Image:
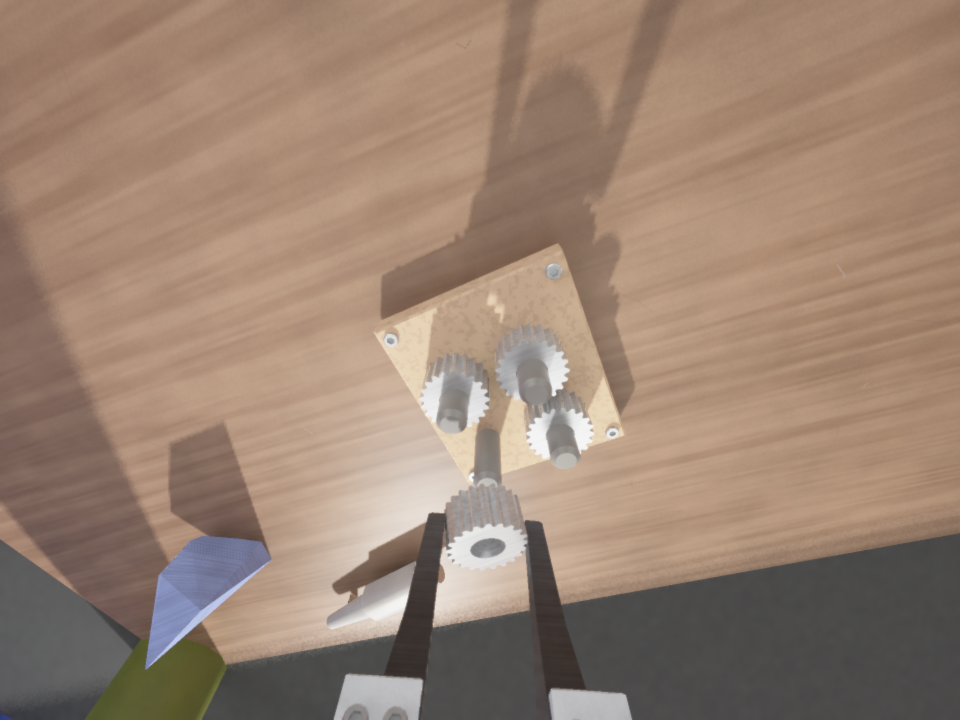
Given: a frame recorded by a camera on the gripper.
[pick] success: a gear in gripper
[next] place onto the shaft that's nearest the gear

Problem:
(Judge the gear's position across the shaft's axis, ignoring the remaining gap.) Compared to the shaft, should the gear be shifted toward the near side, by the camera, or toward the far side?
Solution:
Toward the far side, 3 mm.

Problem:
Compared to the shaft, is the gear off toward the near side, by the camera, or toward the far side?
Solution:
Toward the near side, 3 mm.

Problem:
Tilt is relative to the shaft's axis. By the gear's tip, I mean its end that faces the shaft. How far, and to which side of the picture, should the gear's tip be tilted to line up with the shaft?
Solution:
8° to the right

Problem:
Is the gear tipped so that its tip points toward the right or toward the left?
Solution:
Its tip points toward the left.

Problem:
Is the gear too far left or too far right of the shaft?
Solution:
left

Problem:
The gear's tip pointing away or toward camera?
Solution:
toward

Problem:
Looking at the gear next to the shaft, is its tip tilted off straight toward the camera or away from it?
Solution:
Its tip is tilted off toward the camera.

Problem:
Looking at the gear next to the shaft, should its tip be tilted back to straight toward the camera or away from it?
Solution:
Its tip should be tilted back away from the camera.
